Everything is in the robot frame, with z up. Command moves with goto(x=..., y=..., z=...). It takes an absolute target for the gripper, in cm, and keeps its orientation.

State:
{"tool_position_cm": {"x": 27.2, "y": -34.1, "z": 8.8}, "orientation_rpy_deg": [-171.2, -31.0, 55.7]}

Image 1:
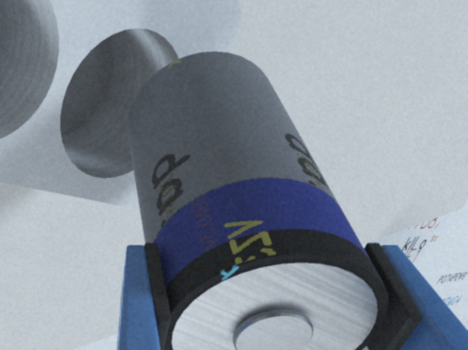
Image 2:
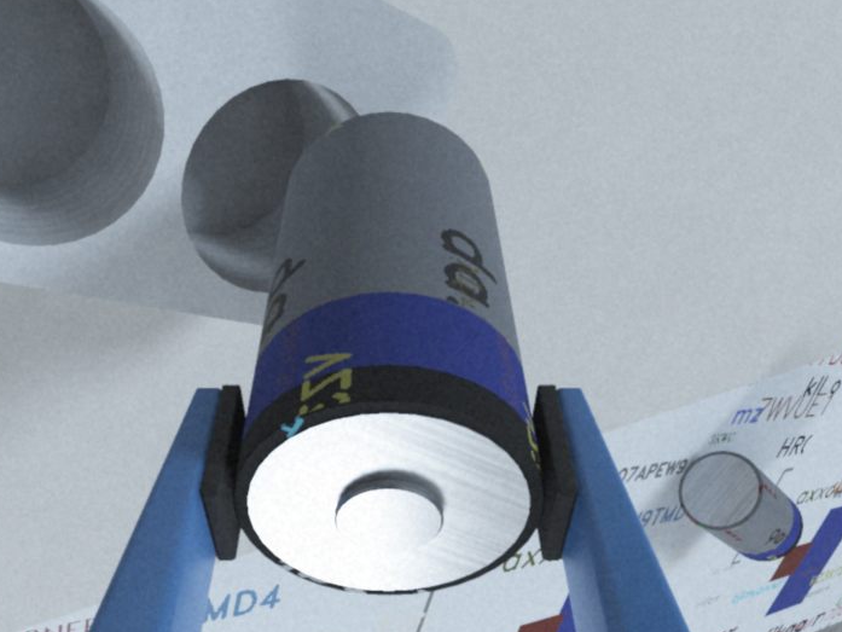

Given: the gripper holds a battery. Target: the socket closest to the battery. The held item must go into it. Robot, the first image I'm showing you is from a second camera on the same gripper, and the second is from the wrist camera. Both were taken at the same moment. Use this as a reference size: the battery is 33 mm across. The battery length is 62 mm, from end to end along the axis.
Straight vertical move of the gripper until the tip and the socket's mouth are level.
goto(x=27.2, y=-34.1, z=7.6)

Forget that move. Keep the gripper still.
goto(x=27.2, y=-34.1, z=8.8)
